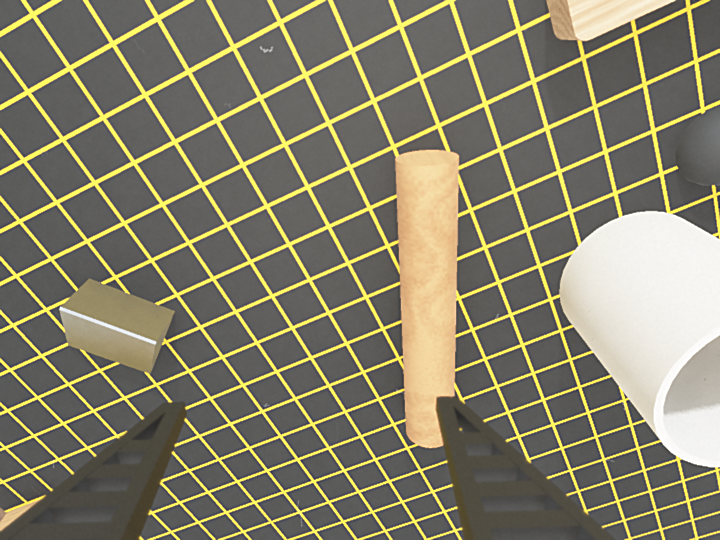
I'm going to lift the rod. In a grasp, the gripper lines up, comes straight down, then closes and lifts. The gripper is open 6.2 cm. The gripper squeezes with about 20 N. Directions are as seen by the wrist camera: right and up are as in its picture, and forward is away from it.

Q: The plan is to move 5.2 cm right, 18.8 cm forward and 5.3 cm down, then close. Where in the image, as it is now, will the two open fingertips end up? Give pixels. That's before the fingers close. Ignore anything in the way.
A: (373, 407) and (471, 405)

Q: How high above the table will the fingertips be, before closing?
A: 1.4 cm

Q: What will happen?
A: It's held firmly, and lifts cleanly.
